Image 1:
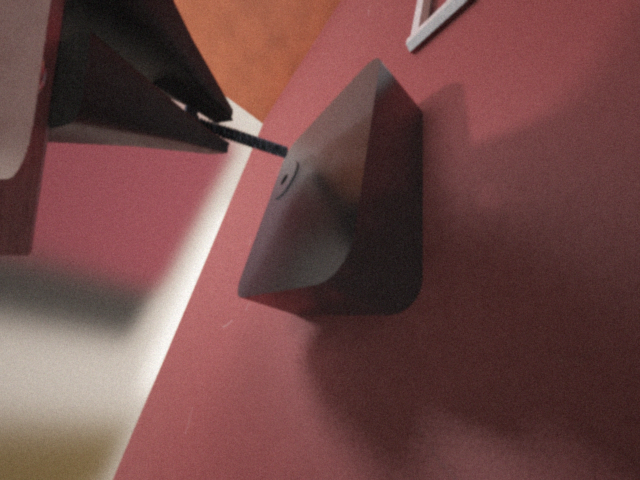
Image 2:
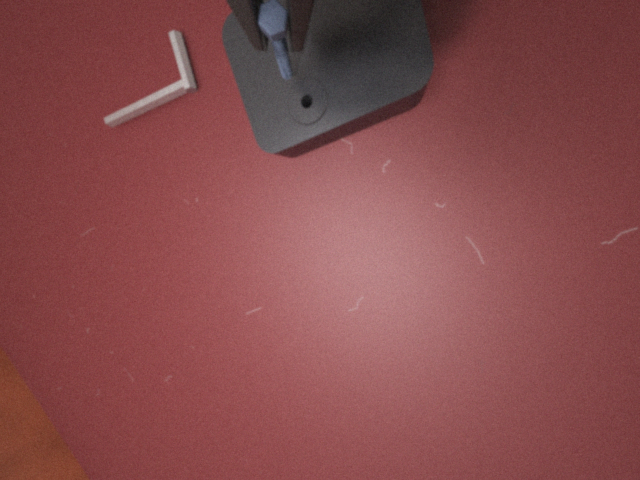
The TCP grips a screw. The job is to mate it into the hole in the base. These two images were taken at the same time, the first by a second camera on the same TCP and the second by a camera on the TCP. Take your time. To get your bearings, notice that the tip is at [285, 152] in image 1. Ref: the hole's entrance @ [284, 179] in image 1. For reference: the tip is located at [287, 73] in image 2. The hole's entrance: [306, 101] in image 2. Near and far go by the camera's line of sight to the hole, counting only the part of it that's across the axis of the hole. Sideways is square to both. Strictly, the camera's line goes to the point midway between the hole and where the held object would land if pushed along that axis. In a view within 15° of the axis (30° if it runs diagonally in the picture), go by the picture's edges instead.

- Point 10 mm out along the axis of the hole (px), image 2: [298, 93]
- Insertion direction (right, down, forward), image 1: [0.77, 0.42, 0.48]
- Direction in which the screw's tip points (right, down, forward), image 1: [0.85, 0.11, 0.52]
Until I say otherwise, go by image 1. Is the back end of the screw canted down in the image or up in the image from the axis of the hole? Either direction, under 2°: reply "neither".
Down
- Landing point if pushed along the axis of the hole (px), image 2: [293, 79]
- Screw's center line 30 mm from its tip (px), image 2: [276, 29]
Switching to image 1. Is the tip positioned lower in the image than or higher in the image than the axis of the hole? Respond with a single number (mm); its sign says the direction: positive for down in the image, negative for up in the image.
-10
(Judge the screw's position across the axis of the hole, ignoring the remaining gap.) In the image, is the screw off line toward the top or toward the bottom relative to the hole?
Toward the top
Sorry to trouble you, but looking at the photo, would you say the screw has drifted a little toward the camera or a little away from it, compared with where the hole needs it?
toward
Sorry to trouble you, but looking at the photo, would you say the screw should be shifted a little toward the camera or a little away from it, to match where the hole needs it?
away
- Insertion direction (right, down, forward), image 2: [0.29, -0.23, 0.93]
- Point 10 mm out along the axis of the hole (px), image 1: [264, 166]
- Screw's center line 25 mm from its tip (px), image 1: [219, 130]
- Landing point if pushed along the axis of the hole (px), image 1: [299, 162]
